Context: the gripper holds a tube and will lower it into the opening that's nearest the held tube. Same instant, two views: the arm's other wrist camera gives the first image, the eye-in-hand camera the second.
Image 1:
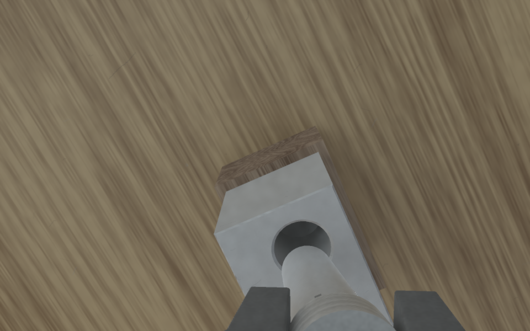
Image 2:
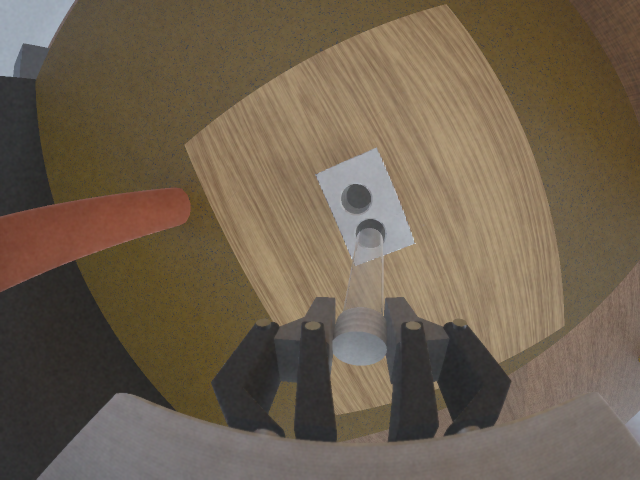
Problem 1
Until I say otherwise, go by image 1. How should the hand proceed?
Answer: Tilt the tube's rear end 3° left and 14° away from the camera, pivoting on its leading end. Then slide it straight in.
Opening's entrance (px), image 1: (302, 249)
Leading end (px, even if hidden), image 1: (307, 270)
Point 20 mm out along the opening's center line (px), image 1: (306, 274)
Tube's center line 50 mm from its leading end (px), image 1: (325, 313)
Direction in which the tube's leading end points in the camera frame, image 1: [0.01, 0.02, 1.00]
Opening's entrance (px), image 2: (370, 233)
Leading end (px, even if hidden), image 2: (369, 239)
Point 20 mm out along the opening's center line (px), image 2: (370, 240)
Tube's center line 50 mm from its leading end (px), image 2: (365, 291)
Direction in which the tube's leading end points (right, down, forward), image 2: [0.20, -0.45, 0.87]
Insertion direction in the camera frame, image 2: [0.20, -0.21, 0.96]
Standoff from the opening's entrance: 17 mm
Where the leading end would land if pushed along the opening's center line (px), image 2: (370, 233)
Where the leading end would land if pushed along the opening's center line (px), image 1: (303, 249)
